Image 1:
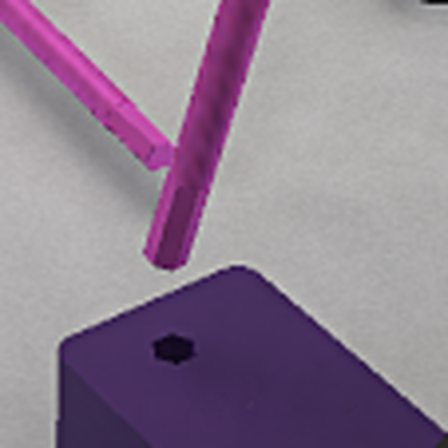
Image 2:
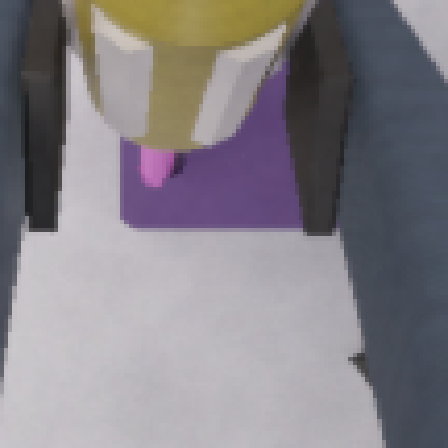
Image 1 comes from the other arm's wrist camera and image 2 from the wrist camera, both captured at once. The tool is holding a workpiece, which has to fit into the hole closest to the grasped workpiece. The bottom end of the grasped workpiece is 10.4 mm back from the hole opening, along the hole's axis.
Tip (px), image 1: (163, 261)
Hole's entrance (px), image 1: (174, 349)
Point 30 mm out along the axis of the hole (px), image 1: (188, 120)
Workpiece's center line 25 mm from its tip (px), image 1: (230, 48)
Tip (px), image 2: (154, 172)
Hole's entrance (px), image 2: (169, 163)
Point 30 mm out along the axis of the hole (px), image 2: (176, 193)
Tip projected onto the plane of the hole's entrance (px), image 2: (153, 163)
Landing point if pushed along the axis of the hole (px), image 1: (159, 335)

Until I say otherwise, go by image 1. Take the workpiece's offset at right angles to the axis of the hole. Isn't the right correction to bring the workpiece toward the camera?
Yes

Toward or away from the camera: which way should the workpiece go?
Toward the camera

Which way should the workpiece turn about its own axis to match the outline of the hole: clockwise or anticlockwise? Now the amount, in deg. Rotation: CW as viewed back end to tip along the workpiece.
Unclear from this view: somewhere between 44.0° clockwise and 11.0° clockwise. A closer look or another angle would help.

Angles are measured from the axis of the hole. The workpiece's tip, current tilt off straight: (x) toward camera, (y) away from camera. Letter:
x

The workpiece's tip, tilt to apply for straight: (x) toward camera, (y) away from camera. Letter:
y

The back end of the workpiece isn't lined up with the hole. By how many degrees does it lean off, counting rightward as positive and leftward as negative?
+12.5°

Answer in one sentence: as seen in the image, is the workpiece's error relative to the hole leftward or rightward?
Its error is leftward.

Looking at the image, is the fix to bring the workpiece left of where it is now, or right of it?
The fix is to bring it right.

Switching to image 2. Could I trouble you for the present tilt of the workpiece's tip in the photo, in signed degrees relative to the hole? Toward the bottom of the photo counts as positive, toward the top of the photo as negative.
+16.1°

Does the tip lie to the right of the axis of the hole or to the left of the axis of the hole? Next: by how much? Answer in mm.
Left, 3 mm

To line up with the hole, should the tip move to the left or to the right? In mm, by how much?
Right, 3 mm
